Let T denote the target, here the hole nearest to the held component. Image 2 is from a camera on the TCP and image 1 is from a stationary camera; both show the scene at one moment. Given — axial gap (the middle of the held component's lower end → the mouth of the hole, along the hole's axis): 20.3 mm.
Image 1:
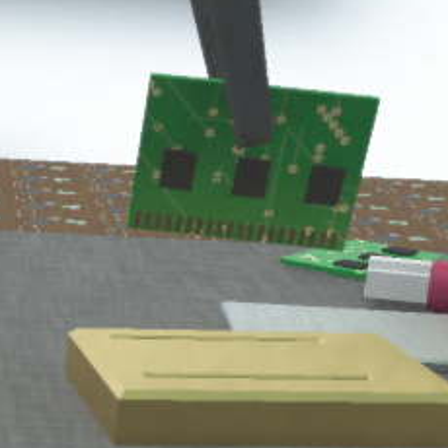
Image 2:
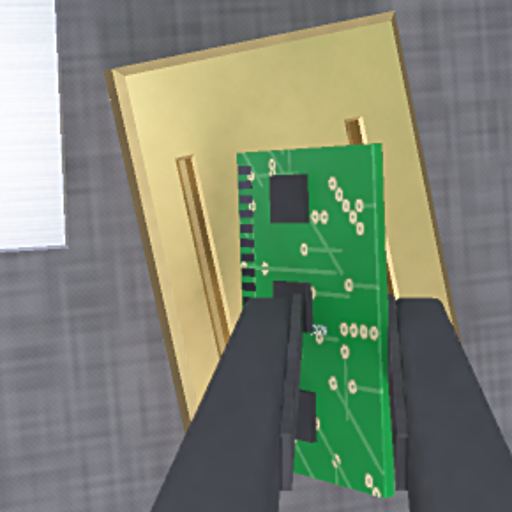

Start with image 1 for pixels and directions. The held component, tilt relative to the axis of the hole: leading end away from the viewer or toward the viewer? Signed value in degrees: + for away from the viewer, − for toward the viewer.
+17
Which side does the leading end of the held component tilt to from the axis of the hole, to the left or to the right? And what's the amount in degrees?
left, 5°
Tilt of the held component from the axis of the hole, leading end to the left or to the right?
left
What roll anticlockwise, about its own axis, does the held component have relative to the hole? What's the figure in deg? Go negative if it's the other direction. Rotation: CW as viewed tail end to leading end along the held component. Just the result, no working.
-12
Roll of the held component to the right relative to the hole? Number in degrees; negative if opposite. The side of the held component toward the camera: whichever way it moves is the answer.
-12
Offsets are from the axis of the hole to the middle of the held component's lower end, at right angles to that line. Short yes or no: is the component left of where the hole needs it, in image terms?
No
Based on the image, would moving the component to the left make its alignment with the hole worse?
No
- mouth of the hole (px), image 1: [217, 338]
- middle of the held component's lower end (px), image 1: [234, 238]
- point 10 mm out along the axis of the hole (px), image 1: [222, 289]
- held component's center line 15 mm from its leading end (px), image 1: [248, 169]
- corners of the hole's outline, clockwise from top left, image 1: [111, 335], [319, 338], [322, 341], [113, 337]
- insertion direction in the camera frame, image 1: [-0.05, 0.94, 0.33]
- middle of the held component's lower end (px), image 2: [246, 305]
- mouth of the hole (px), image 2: [215, 295]
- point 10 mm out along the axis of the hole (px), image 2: [230, 304]
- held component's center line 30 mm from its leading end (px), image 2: [374, 319]
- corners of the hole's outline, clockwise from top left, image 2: [179, 160], [191, 158], [250, 427], [238, 431]
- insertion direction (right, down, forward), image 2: [-0.31, -0.03, 0.95]
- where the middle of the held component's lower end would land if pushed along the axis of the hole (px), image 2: [214, 288]
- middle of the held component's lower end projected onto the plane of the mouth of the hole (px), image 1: [223, 338]
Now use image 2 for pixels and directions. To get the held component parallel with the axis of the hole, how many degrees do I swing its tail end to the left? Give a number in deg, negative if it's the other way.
+17
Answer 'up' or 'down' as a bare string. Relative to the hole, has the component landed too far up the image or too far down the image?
up
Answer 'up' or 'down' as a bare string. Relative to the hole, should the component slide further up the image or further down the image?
down
